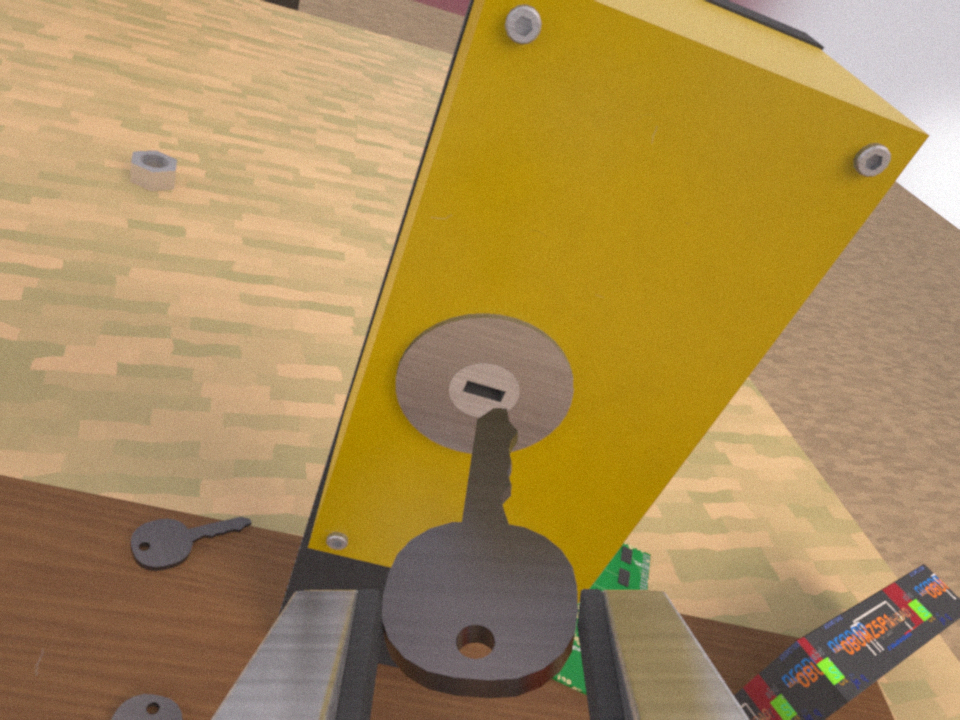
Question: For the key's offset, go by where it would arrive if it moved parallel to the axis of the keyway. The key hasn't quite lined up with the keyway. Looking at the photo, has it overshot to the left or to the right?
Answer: It has overshot to the right.
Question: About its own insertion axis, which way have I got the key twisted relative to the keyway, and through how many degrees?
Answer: Counterclockwise, through 19 degrees.
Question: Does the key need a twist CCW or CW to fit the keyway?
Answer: It needs a 19° twist CW.
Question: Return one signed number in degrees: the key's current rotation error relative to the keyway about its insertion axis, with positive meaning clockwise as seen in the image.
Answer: -19
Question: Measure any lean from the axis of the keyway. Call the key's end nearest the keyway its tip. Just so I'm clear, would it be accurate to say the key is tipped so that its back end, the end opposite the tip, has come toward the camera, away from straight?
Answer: Yes
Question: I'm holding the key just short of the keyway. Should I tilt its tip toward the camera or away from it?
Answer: Toward the camera.
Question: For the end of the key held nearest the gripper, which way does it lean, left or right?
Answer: left
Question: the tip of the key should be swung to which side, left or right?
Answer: left
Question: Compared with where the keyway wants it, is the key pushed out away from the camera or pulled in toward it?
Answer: Pulled in
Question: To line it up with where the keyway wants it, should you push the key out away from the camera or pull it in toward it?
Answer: Push out
